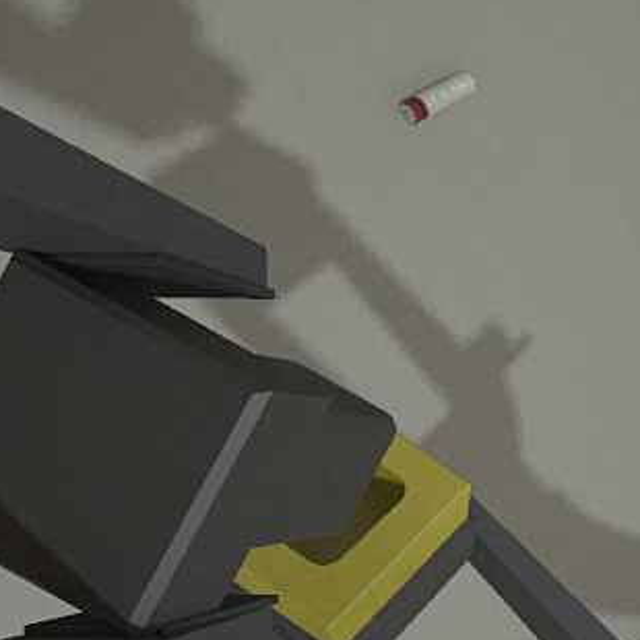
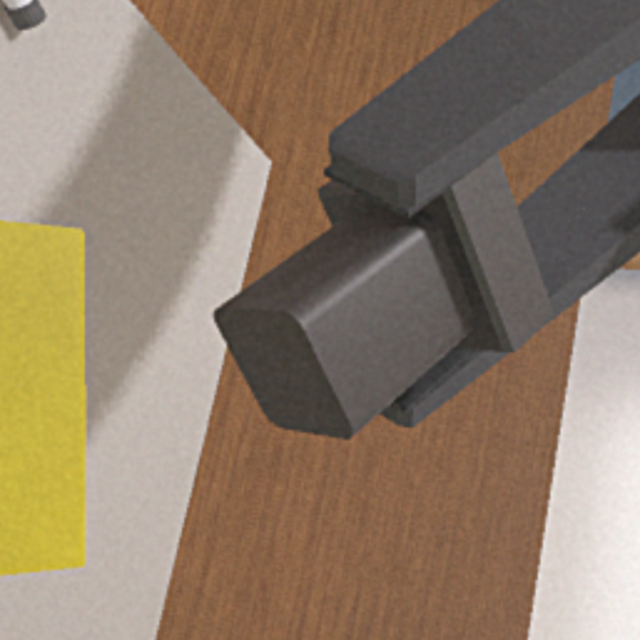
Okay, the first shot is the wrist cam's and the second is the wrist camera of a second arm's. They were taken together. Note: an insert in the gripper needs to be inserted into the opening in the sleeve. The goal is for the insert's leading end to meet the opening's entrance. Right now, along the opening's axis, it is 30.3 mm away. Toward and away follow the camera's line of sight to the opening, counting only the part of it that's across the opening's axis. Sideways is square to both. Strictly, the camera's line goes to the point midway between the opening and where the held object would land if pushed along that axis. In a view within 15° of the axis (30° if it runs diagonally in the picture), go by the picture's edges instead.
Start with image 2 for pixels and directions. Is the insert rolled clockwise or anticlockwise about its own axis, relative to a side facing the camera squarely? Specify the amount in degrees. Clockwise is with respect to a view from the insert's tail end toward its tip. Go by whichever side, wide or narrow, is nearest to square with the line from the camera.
anticlockwise, 24 deg
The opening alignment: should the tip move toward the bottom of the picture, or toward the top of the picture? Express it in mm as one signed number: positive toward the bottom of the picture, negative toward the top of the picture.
3.4
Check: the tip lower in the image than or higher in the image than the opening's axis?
higher
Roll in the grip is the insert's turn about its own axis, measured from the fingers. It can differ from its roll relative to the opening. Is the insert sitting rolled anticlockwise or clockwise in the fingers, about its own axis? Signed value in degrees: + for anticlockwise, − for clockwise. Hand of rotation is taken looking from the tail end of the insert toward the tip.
-29
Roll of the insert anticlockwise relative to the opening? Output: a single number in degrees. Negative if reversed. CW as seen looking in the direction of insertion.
6
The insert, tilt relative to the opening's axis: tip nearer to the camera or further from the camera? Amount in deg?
nearer, 3 deg
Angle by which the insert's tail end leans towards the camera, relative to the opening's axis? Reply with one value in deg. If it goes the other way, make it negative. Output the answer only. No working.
-3
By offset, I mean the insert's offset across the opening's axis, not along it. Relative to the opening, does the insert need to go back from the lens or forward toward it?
Back from the lens, 4.7 mm.
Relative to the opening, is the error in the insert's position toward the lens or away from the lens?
Toward the lens
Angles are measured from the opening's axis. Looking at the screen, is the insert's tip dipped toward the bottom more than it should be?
Yes
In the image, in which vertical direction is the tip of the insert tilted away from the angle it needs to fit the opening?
Down
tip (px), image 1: [309, 447]
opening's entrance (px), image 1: [322, 494]
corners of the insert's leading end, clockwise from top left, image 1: [281, 353], [403, 421], [337, 541], [215, 473]
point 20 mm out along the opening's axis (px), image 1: [309, 444]
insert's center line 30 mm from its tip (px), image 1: [146, 446]
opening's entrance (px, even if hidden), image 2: [35, 398]
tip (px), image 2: [281, 373]
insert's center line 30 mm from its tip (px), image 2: [421, 263]
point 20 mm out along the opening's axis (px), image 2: [194, 398]
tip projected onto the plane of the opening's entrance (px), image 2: [47, 369]
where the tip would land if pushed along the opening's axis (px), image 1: [330, 523]
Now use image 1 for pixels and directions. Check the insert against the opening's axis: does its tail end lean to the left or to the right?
left
